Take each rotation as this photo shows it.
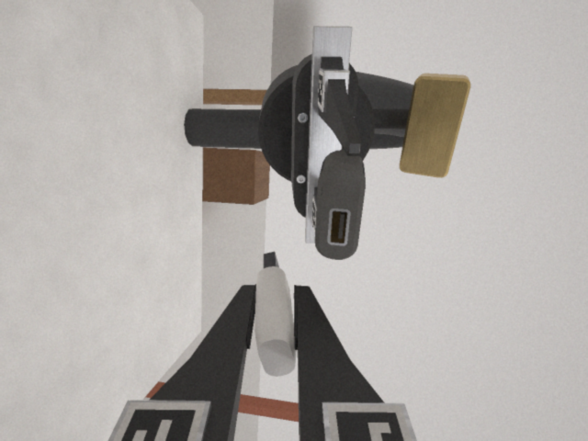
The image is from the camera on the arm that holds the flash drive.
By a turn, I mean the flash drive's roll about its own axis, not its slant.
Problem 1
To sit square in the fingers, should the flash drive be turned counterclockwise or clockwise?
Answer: Clockwise
